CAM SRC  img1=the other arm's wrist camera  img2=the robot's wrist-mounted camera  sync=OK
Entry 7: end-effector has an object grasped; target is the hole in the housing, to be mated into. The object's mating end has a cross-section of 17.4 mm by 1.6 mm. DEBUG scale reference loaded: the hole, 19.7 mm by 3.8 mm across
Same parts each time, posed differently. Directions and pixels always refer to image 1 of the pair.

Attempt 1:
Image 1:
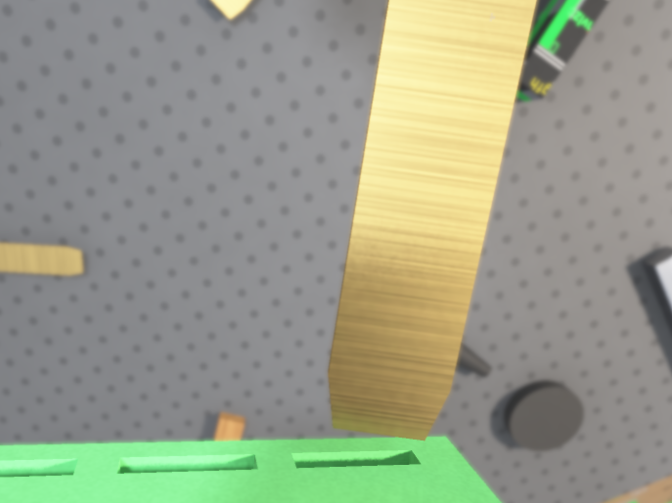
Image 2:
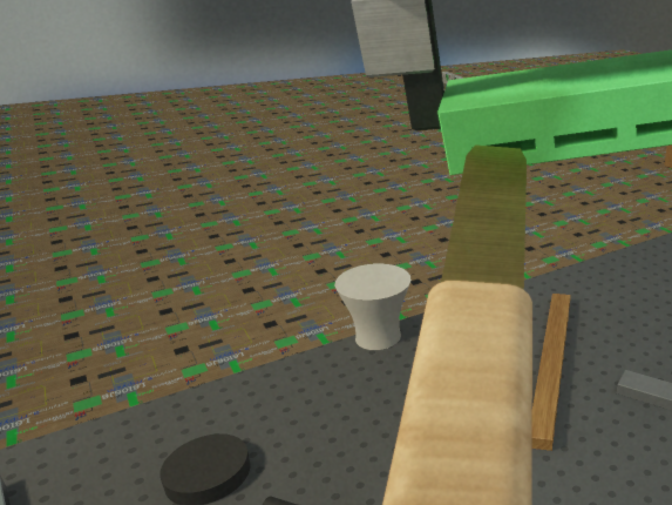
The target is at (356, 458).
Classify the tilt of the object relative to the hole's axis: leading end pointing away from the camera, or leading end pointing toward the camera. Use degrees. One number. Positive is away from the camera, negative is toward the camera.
-9.8

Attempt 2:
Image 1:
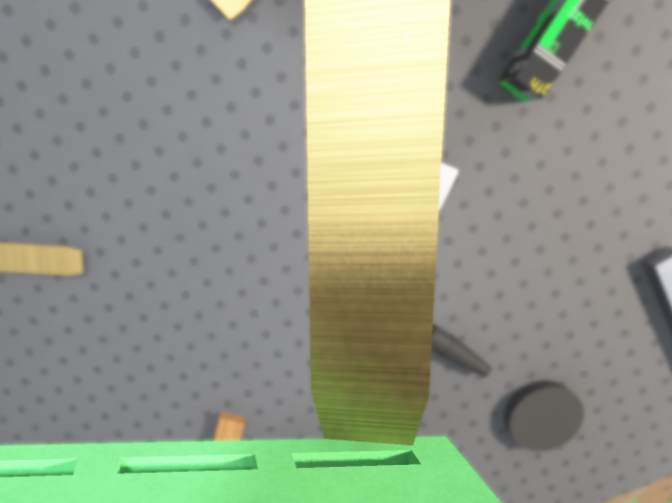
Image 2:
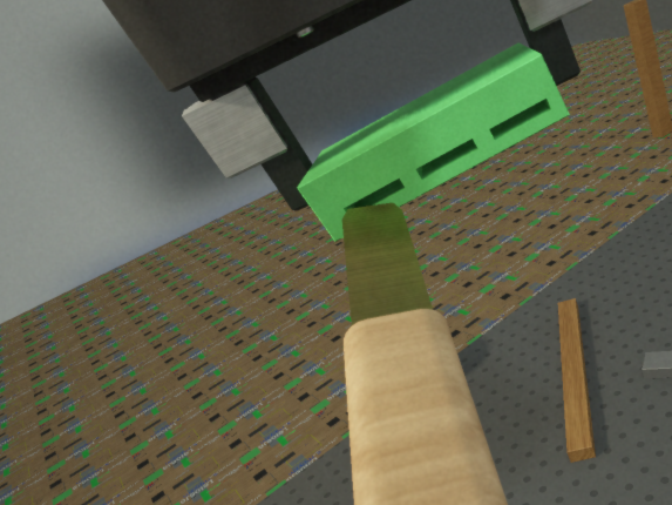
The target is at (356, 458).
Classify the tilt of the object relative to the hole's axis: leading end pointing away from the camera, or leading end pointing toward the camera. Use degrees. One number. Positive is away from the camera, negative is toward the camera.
-5.3

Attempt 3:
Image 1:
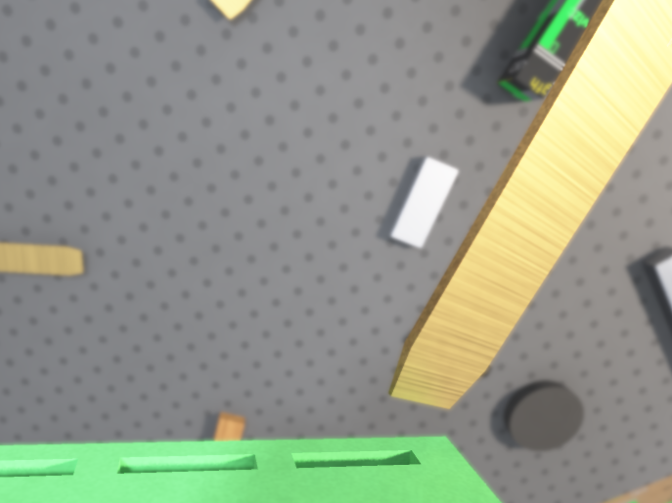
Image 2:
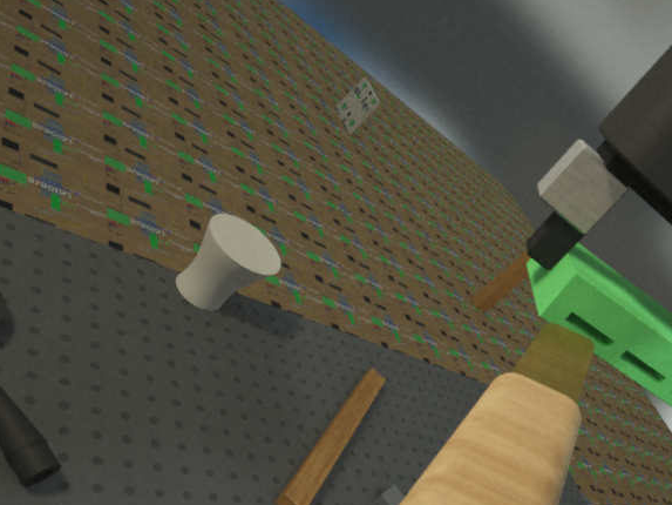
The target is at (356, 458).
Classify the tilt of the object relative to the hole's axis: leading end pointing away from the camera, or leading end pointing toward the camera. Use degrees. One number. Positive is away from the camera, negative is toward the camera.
-8.8

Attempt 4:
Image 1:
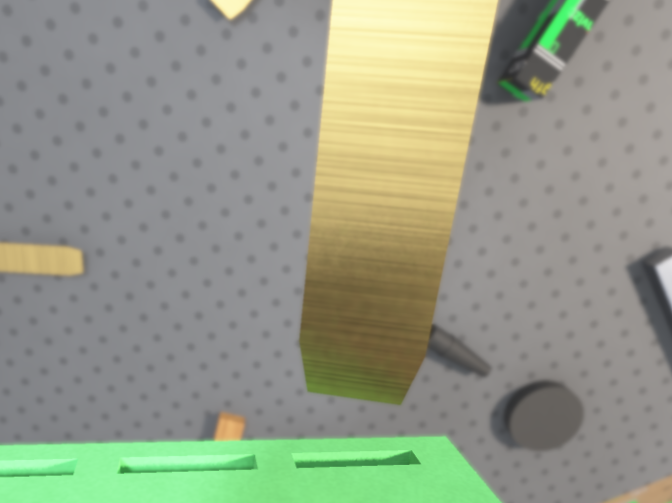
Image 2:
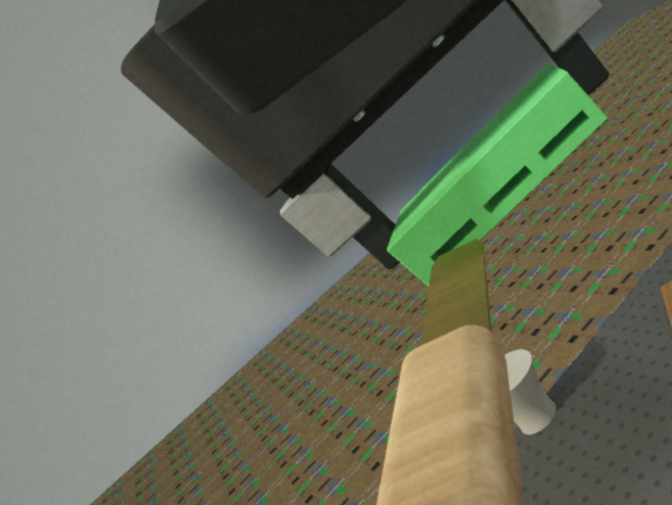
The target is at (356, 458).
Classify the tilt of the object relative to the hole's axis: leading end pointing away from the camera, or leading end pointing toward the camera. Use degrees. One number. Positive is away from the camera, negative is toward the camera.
+0.1
